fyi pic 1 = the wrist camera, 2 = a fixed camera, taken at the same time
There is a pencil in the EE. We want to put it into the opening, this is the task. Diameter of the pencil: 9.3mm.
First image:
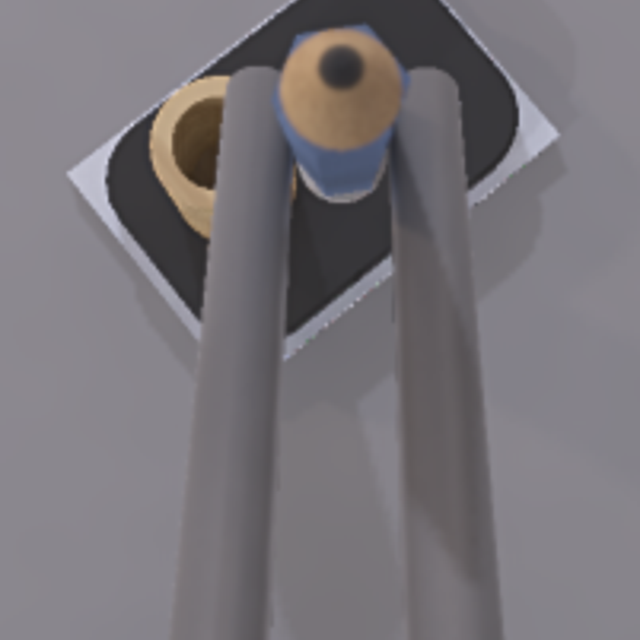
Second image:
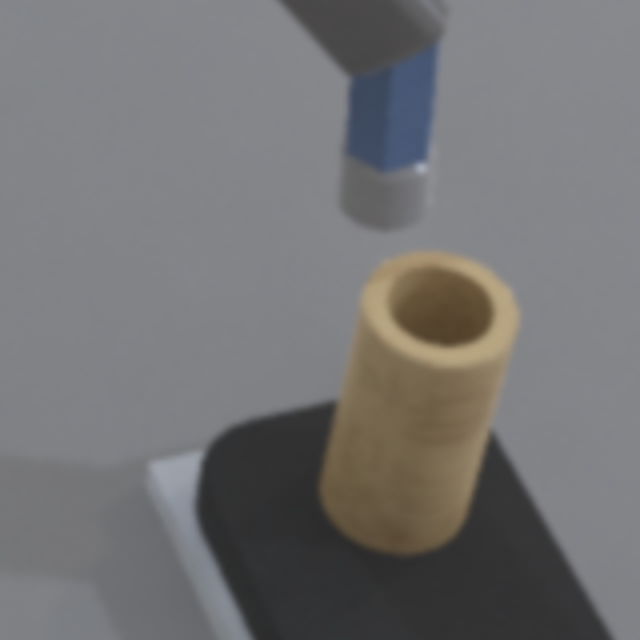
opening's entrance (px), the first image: [219, 143]
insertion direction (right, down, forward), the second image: [-0.08, 0.69, 0.72]
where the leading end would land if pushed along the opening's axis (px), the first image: [341, 197]
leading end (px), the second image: [383, 206]
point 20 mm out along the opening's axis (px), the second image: [473, 177]
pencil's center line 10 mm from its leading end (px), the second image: [389, 131]
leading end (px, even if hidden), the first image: [342, 160]
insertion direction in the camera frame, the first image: [-0.01, 0.23, 0.97]
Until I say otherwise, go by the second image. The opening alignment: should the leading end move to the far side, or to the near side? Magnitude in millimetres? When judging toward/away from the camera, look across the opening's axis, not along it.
14.4 mm to the far side
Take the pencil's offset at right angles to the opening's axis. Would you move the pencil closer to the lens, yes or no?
No
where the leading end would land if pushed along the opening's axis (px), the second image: [344, 384]
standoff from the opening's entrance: 27.1 mm
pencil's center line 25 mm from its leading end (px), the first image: [341, 142]
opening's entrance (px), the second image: [440, 306]
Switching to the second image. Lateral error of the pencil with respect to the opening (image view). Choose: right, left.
Left
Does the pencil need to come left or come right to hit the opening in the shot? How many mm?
Right, 8.1 mm
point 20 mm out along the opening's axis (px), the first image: [207, 111]
